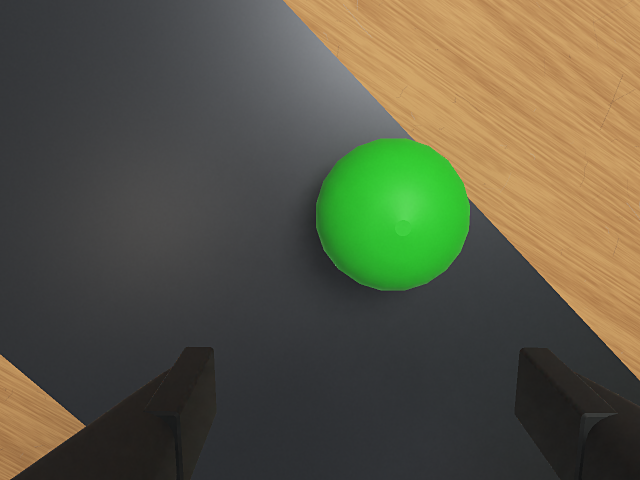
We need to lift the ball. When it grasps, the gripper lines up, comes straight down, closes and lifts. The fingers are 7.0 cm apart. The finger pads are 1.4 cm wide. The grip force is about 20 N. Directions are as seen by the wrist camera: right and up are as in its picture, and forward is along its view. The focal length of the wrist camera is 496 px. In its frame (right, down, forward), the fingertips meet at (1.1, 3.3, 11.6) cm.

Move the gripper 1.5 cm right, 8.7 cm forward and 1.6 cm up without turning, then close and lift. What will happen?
It slips out of the fingers as they lift.

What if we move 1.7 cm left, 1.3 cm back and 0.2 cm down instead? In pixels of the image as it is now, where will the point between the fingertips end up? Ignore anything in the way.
(291, 409)

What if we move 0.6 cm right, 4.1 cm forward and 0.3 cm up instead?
(371, 335)

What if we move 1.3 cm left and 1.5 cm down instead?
(308, 443)

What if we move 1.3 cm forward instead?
(360, 367)

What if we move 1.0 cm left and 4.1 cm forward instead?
(323, 344)

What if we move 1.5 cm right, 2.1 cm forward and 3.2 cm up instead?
(411, 242)

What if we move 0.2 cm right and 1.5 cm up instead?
(374, 316)

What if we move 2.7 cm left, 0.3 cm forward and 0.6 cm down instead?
(253, 402)
